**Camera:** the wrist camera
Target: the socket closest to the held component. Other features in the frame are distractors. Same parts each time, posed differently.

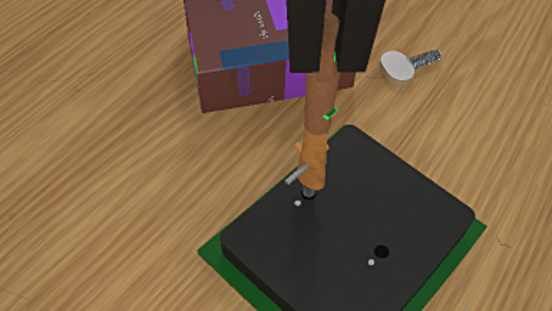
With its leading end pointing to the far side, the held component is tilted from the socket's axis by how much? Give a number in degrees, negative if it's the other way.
0

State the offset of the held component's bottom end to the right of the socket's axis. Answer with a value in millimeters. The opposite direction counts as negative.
0.0

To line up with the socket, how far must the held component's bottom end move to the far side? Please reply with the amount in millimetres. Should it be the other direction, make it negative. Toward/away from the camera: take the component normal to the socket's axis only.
0.0
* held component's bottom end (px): (308, 191)
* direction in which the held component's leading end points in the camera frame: [-0.01, 0.73, 0.68]

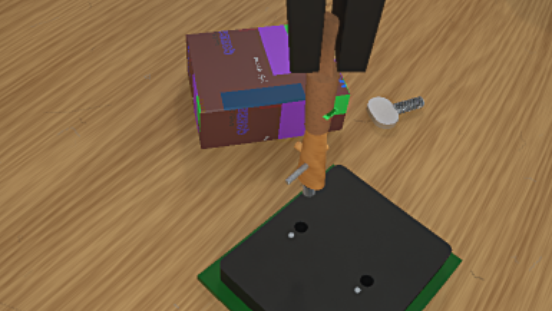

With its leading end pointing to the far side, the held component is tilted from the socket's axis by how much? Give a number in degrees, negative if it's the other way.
+4

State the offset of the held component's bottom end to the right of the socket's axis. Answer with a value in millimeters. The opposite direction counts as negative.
0.0

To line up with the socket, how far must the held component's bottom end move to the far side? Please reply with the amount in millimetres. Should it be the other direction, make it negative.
+0.1
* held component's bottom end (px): (308, 191)
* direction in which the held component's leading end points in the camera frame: [-0.01, 0.73, 0.68]

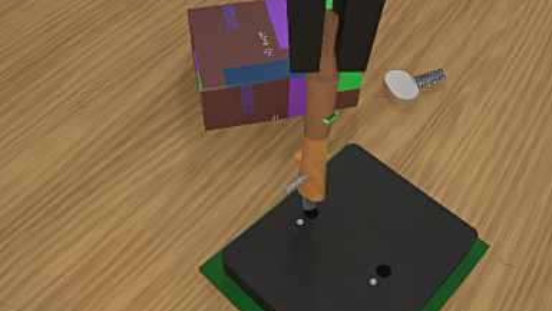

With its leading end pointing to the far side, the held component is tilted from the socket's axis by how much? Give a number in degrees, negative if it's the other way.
-3

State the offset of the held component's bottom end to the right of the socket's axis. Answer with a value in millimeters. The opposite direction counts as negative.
-1.1
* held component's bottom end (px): (308, 205)
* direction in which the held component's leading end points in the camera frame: [-0.01, 0.78, 0.62]
